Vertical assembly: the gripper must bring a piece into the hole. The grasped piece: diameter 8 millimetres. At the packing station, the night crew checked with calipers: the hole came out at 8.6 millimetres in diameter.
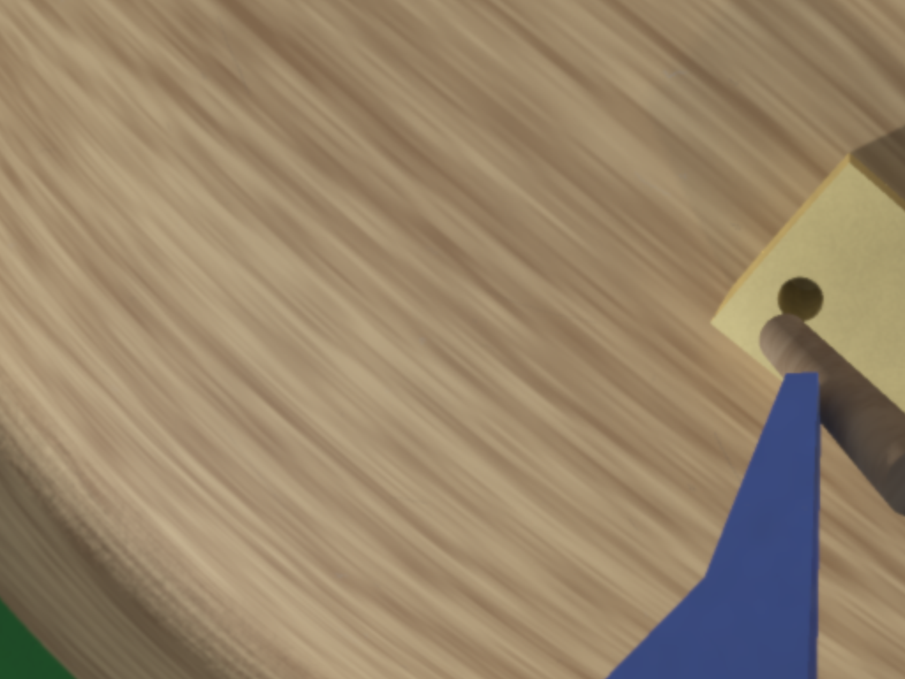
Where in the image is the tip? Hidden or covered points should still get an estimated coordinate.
(784, 338)
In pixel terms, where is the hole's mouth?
(800, 299)
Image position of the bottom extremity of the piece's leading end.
(784, 363)
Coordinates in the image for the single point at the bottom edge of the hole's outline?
(800, 321)
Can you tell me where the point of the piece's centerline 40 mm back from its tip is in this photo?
(881, 439)
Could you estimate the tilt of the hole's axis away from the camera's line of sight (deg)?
15°
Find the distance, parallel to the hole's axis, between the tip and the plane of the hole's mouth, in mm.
Can't tell exactly from nearly end-on: about 18 to 34 mm. A side view would settle it.
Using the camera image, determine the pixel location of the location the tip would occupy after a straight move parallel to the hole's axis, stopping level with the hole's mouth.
(795, 297)
